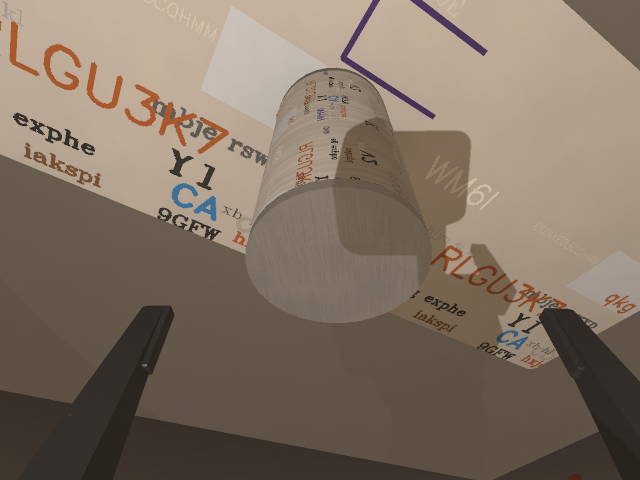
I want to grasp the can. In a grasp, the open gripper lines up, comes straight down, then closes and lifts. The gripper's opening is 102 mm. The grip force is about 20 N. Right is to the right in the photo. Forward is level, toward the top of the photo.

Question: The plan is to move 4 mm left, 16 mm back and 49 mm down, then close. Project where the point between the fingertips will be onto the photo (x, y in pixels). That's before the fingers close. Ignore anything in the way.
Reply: (336, 241)

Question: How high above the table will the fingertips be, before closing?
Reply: 102 mm

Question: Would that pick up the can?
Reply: Yes.

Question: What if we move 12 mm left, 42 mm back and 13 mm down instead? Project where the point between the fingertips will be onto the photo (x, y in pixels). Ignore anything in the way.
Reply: (315, 353)

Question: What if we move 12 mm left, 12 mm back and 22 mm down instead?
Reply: (314, 281)

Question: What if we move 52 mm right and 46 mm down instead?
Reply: (487, 212)

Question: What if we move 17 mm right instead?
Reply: (419, 311)
